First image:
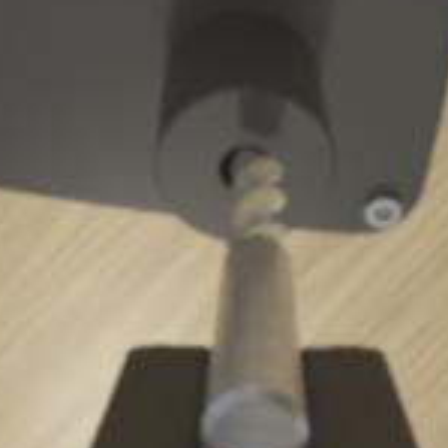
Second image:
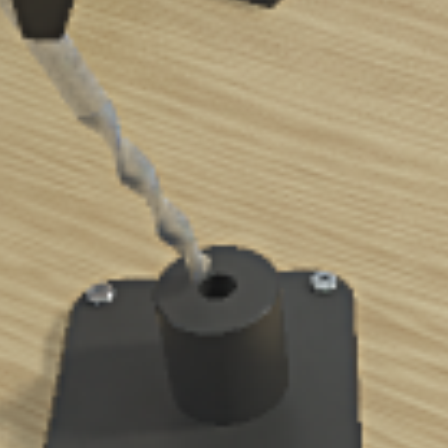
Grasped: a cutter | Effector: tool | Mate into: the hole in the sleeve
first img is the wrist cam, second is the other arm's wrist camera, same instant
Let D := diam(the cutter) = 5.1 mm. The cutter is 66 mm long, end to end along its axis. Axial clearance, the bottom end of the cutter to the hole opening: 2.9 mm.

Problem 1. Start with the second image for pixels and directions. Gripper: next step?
Tilt the cutter's back end 18 deg right and 2 deg away from the camera, pivoting on its leading end. Shift the cutter 2 mm right and 1 mm toward the camera. Then guide it straight in.
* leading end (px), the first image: [257, 165]
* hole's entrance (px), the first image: [245, 169]
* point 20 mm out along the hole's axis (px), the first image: [250, 274]
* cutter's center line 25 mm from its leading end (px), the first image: [257, 226]
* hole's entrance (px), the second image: [217, 286]
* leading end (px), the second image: [200, 269]
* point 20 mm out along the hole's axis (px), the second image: [203, 189]
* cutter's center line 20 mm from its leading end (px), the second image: [144, 185]
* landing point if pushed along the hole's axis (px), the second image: [202, 283]
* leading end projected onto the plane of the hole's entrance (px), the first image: [256, 152]
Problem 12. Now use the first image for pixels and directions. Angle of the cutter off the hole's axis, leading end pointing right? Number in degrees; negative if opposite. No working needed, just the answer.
1
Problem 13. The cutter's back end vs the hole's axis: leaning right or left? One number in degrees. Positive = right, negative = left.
-1
